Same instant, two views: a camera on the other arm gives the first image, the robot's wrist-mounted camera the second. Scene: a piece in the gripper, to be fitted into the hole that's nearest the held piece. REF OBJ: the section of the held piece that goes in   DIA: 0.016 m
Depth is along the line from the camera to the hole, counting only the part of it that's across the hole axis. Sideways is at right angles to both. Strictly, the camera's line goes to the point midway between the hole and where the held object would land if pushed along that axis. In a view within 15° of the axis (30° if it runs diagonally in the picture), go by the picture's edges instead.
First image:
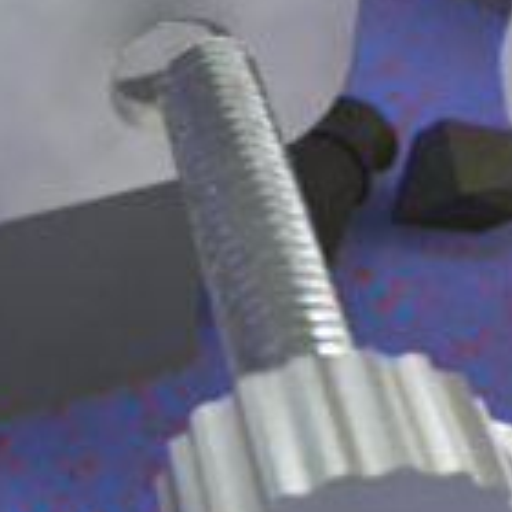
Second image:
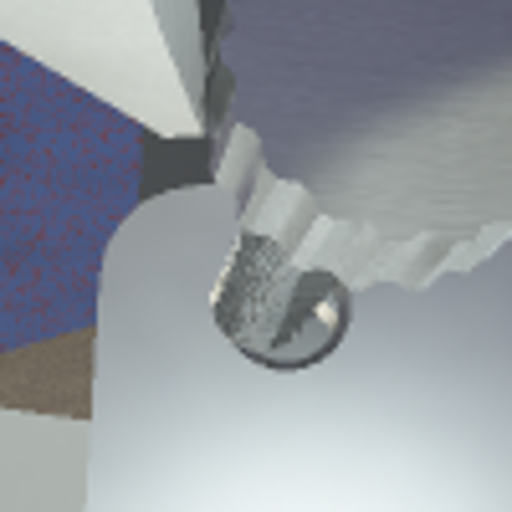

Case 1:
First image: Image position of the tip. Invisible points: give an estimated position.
(205, 75)

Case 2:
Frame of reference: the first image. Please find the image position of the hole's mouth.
(173, 76)

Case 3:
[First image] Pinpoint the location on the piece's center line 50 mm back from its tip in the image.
(281, 326)

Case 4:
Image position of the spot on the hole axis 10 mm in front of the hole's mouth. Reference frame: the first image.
(199, 115)

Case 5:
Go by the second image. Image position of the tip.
(258, 304)

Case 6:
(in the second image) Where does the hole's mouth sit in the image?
(286, 306)

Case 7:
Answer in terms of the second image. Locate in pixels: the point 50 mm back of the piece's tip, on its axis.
(330, 190)

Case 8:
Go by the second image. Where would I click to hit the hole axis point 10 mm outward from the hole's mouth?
(285, 288)

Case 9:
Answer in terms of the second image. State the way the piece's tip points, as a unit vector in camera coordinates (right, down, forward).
[-0.21, 0.43, 0.88]

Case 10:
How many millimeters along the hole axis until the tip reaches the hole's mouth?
1.6 mm

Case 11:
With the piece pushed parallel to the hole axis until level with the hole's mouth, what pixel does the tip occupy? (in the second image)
(258, 307)

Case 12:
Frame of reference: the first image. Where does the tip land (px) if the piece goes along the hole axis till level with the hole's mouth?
(201, 68)

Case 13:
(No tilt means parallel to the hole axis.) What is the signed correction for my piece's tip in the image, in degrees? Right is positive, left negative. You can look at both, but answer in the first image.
-11°
